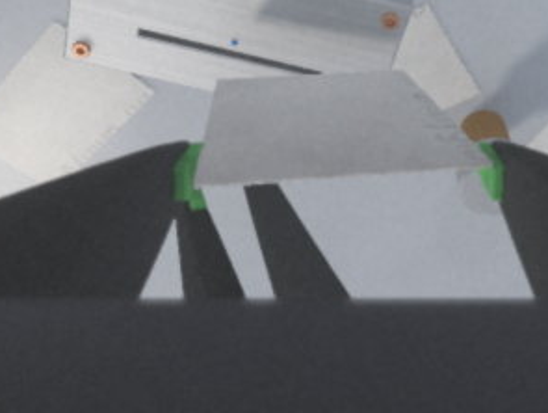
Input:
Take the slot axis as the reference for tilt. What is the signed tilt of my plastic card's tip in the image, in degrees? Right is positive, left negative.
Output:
-3°

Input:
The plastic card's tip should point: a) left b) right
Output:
b

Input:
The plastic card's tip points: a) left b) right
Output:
a

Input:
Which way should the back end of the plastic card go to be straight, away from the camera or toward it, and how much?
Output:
Away from the camera, 22 degrees.

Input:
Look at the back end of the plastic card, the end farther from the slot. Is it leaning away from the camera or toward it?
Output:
Toward it

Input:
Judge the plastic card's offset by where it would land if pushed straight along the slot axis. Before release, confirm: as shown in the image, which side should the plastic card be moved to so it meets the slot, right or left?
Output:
Left

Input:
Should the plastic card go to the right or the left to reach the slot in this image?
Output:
The left

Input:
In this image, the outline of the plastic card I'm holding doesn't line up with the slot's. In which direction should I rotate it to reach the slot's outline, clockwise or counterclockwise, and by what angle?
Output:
Clockwise, 16°.

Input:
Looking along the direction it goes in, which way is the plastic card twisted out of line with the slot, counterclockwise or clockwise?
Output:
It's twisted 16° counterclockwise out of line.

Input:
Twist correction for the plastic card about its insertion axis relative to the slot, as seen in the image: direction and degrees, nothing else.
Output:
clockwise 16°
